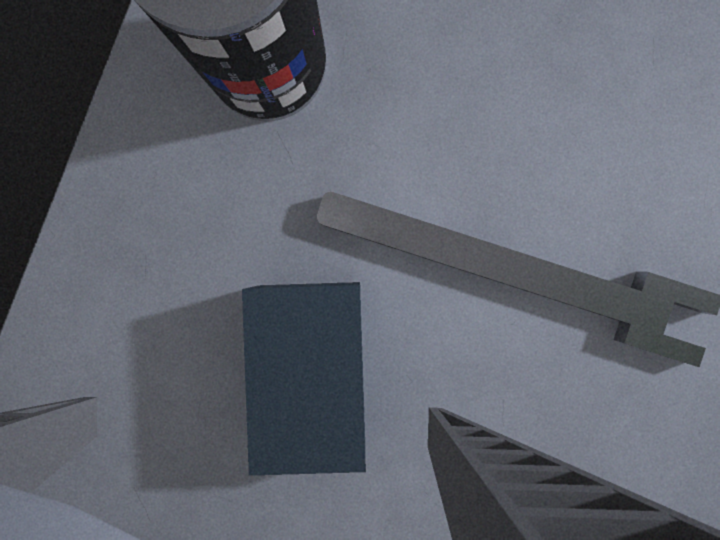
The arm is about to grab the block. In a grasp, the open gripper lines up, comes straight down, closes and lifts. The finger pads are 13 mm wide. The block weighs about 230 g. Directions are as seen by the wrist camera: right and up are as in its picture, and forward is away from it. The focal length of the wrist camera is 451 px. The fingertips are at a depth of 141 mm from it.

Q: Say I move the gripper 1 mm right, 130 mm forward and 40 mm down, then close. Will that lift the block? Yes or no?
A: Yes
